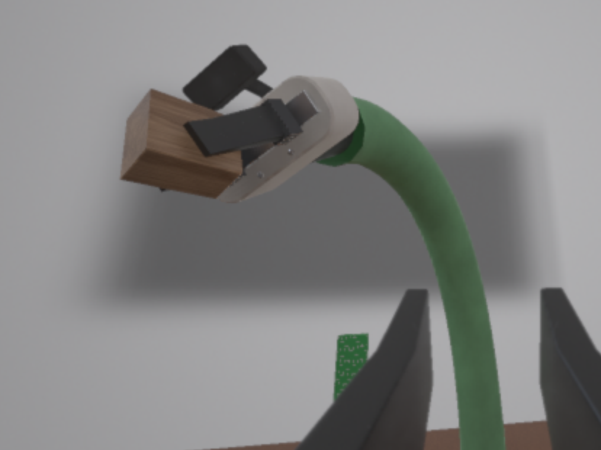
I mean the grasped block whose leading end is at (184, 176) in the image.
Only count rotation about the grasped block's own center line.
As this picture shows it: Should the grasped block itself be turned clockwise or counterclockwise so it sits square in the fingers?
Clockwise
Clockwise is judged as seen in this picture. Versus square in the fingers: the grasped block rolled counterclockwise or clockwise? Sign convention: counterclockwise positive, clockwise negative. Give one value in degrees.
8
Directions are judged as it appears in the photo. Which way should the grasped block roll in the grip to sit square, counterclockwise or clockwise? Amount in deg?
8° clockwise
